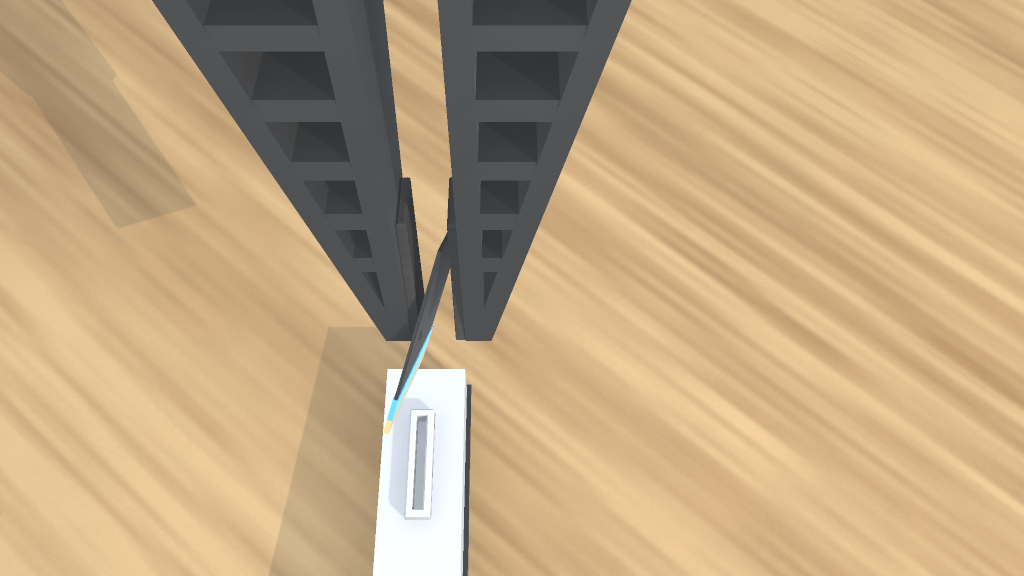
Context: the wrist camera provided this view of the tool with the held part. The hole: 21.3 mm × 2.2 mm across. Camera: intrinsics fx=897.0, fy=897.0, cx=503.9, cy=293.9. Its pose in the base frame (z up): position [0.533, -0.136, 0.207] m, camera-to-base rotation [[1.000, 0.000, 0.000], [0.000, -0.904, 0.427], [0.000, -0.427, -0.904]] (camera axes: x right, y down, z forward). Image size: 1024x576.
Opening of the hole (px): (419, 460)
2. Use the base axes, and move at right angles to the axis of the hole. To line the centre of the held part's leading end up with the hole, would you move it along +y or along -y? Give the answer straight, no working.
-y
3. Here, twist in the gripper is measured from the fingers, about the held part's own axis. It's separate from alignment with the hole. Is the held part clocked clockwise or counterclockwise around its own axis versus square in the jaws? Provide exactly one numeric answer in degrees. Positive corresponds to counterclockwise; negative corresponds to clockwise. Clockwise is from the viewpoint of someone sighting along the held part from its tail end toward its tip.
-15
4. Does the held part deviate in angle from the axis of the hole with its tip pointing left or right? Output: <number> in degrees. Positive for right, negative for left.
-19
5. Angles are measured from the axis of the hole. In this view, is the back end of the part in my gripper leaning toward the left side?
No
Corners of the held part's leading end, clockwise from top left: (418, 357), (422, 359), (388, 434), (383, 432)
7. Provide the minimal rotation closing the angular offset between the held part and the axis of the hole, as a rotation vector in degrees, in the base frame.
[15, -15, 1]
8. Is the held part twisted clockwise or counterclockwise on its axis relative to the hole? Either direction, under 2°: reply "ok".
Clockwise
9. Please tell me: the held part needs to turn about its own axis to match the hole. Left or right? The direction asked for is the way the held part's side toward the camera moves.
Right
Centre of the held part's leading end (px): (403, 394)
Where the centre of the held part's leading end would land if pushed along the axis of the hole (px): (417, 450)
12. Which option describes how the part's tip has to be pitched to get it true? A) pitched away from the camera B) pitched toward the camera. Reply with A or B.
A
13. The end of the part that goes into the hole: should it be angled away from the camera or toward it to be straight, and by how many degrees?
Away from the camera, 11°
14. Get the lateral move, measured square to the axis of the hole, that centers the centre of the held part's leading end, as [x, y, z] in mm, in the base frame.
[0.6, -2.4, 0.2]
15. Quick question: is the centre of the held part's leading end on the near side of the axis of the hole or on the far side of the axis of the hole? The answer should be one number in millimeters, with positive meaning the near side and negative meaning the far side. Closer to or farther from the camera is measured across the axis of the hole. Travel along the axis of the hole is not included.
-2
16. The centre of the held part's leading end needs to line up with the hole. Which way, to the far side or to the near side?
Near side
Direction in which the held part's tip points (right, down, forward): [-0.26, 0.69, 0.68]
